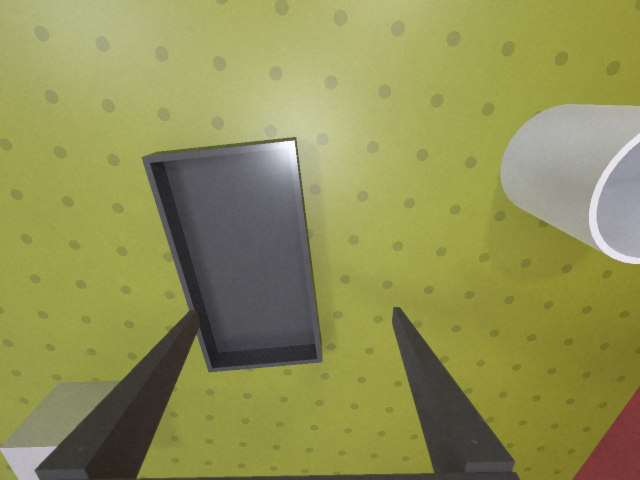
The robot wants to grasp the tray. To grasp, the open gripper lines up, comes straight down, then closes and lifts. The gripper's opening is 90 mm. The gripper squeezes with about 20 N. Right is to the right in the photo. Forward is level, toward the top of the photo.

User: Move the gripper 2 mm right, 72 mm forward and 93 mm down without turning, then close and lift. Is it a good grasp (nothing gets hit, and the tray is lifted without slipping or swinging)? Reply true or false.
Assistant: false

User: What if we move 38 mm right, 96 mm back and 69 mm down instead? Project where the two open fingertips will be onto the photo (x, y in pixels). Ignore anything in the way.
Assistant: [294, 364] and [411, 362]

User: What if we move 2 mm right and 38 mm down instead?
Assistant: [224, 275] and [381, 274]

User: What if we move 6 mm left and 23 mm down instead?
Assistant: [200, 290] and [371, 287]

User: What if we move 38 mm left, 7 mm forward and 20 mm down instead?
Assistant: [134, 283] and [311, 281]
